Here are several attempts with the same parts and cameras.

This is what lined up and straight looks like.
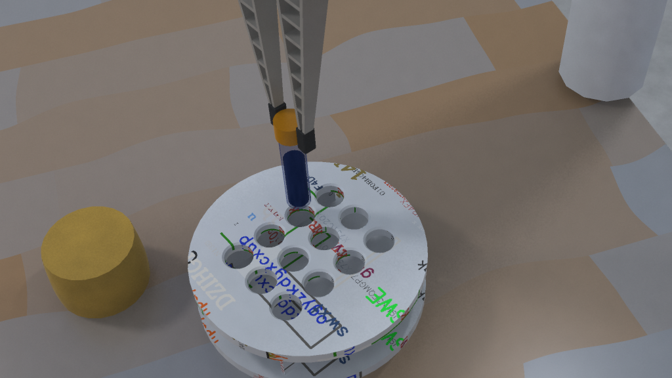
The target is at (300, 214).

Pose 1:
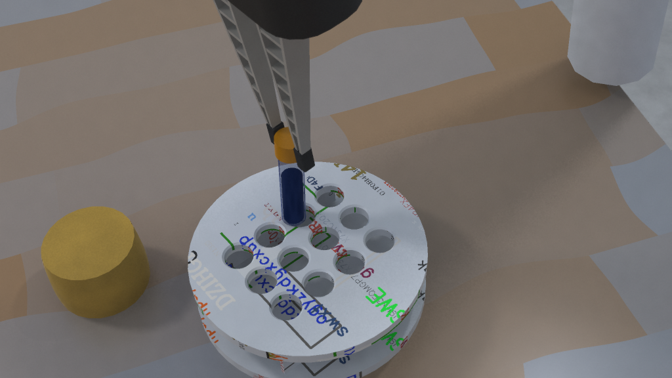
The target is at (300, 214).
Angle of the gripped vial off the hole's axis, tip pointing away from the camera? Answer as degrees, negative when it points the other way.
-1.1

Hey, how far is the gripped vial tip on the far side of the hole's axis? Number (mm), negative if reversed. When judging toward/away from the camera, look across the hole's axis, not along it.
-2.1

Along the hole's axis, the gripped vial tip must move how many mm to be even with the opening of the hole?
0.5 mm

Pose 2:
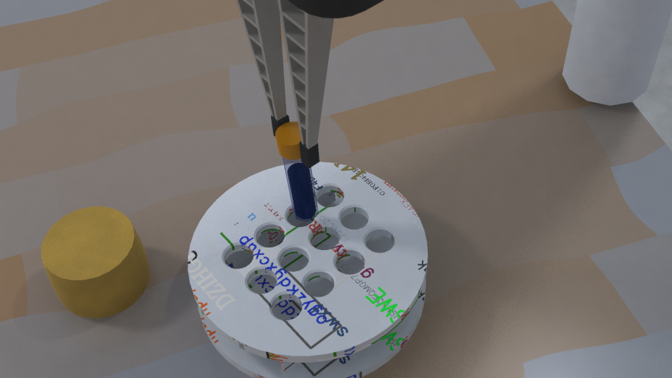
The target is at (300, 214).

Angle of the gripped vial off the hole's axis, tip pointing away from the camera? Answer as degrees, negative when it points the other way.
+0.2

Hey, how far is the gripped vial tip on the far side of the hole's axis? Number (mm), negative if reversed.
-7.9

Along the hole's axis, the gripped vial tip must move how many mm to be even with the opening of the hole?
10.7 mm

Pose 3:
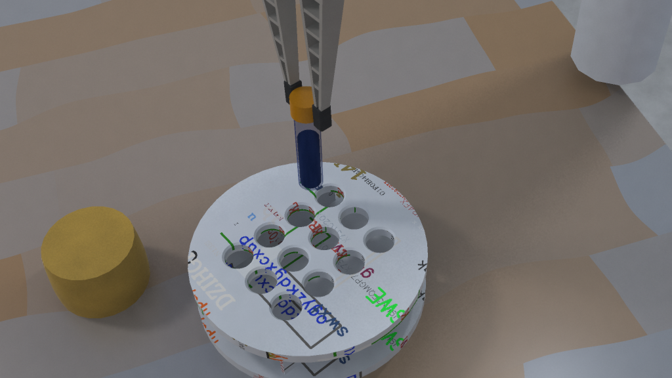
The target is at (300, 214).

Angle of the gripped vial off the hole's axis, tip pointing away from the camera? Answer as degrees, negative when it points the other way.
-1.1

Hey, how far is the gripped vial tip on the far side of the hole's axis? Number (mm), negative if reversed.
+5.5

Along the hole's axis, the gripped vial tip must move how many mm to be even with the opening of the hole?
21.0 mm
